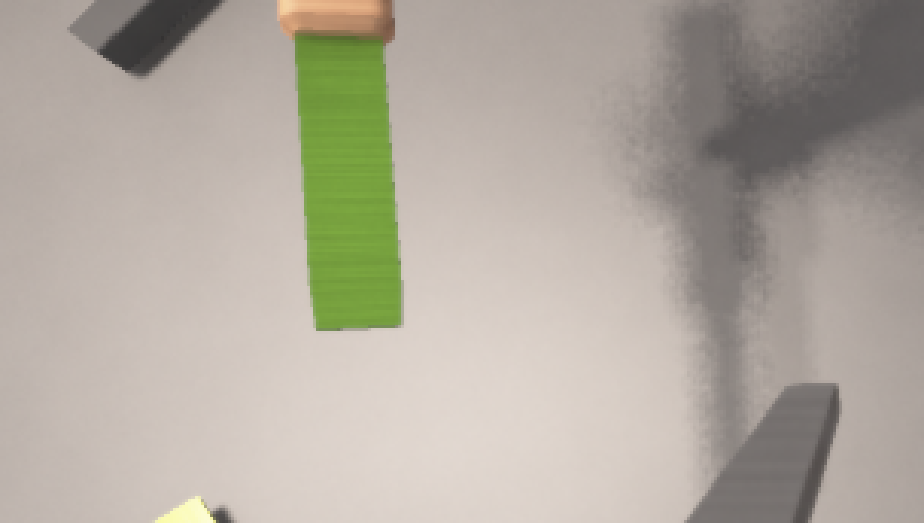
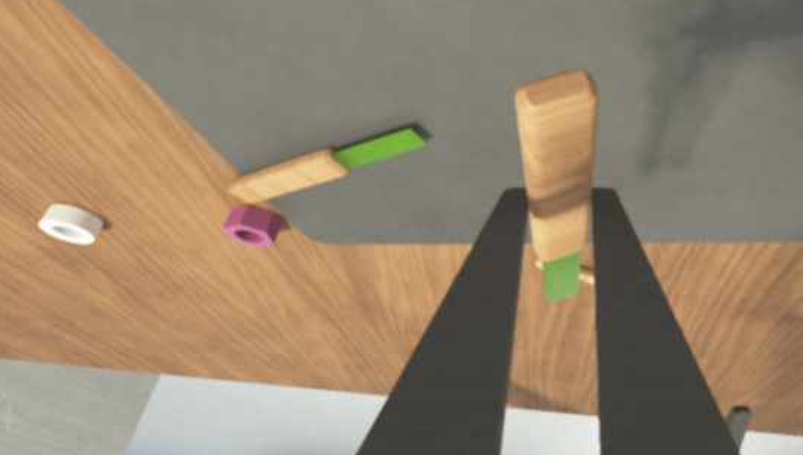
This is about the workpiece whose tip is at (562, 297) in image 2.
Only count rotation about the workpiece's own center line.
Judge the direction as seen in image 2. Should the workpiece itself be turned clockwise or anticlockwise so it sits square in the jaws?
clockwise
